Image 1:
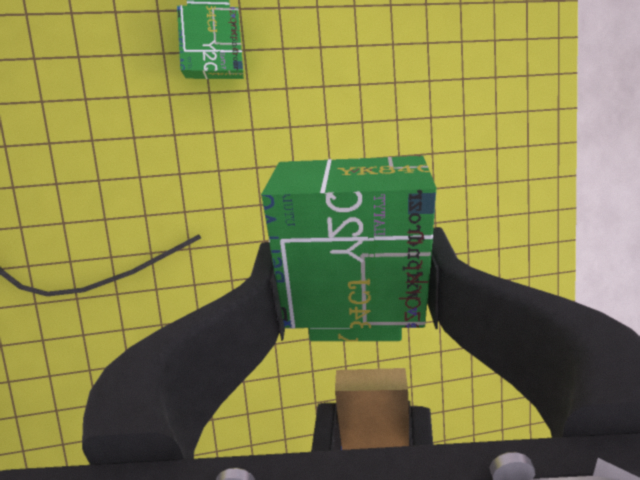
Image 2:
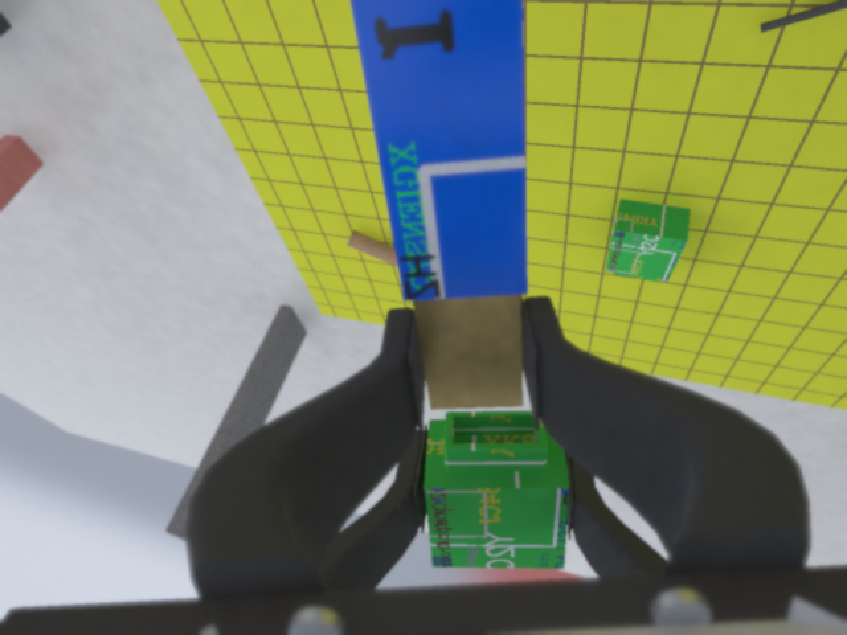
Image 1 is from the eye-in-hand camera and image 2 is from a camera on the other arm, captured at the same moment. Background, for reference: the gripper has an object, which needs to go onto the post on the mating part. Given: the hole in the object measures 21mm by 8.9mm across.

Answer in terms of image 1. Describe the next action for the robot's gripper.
Swing the object's back end 2 deg left, pivoting on its leading end. Move the object 3.1 mm right and 3.9 mm closer to the camera. Then slide it straight on.
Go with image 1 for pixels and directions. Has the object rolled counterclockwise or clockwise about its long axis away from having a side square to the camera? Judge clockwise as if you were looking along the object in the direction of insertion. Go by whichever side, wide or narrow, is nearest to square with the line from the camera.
clockwise
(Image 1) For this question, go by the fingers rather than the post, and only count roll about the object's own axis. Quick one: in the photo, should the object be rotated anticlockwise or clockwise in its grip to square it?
It should be rotated anticlockwise in its grip.
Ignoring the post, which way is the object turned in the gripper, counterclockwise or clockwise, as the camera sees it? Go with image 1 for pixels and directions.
It's turned clockwise in the gripper.
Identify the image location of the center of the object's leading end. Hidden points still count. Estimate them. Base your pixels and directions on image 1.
[355, 327]
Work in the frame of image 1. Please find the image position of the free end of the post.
[370, 379]
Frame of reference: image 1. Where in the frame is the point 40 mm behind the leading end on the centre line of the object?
[349, 193]
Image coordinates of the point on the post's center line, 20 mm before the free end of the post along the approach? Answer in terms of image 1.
[366, 324]
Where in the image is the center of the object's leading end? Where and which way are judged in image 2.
[494, 429]
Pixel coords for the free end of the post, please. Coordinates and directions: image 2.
[476, 394]
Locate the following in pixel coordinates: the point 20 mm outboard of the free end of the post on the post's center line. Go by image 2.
[482, 451]
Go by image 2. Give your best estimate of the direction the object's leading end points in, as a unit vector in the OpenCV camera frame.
[-0.08, -0.78, -0.62]
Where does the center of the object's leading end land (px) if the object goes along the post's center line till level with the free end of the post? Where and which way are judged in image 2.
[491, 382]
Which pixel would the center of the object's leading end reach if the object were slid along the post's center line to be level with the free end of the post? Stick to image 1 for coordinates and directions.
[359, 370]
